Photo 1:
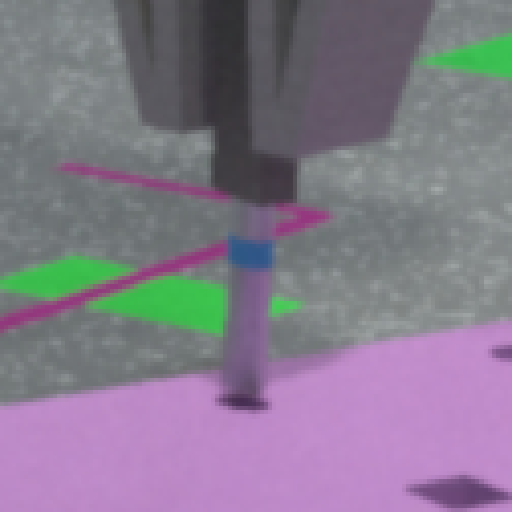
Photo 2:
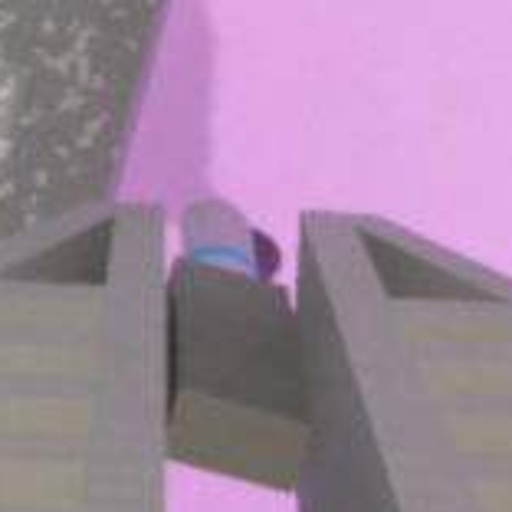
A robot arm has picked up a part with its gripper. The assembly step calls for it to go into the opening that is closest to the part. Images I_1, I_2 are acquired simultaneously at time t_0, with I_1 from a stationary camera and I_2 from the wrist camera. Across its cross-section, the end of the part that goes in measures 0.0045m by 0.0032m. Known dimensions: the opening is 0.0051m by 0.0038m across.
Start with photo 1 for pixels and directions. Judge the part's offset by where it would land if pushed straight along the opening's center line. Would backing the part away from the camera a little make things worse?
Yes

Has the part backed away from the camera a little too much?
Yes
